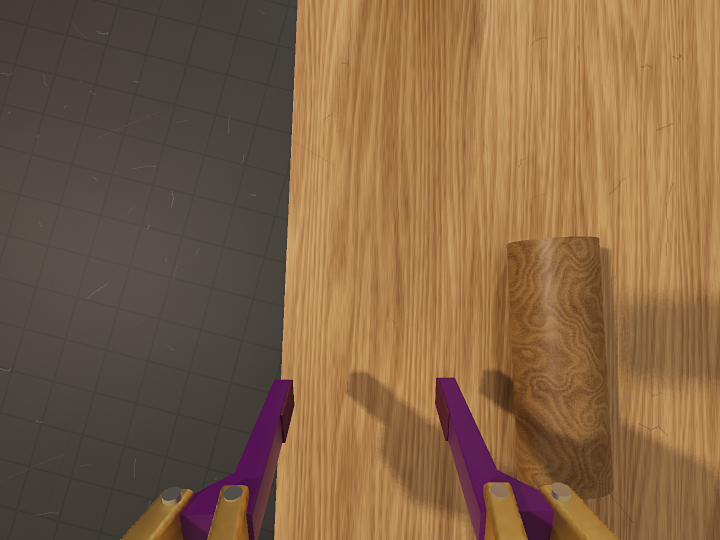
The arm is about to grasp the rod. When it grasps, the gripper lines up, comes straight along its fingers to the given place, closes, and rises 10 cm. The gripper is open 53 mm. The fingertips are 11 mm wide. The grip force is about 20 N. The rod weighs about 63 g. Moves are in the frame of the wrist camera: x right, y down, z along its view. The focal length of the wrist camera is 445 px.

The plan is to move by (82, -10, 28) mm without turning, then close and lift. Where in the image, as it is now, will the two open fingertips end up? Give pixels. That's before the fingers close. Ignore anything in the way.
(491, 352) and (613, 351)

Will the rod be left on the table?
No

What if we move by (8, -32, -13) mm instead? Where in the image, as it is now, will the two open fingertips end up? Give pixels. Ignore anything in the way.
(309, 311) and (463, 309)

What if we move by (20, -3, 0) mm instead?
(348, 385) and (490, 383)

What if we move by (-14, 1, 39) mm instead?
(276, 371) and (391, 370)

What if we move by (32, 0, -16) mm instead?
(382, 405) and (539, 403)
